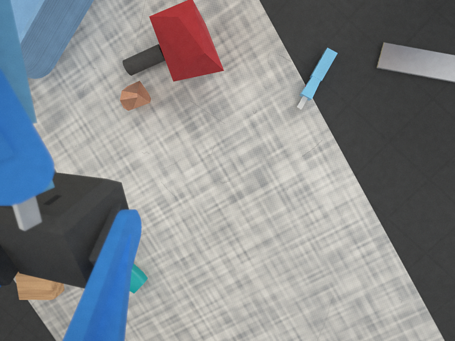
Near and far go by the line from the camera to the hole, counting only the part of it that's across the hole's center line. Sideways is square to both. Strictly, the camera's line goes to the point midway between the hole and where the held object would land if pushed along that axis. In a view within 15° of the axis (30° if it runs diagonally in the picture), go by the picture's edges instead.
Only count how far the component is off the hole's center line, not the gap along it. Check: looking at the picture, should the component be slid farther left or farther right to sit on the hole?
Farther right
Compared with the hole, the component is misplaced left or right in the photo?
Left
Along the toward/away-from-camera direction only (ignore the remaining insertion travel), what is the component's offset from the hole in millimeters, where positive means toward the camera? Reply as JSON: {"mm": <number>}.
{"mm": 8.2}
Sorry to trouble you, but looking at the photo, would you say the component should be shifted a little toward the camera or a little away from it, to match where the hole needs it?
away
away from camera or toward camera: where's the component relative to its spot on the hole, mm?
toward camera, 8.2 mm
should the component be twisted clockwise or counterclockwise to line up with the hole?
counterclockwise
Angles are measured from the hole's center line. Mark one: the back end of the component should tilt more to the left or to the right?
left
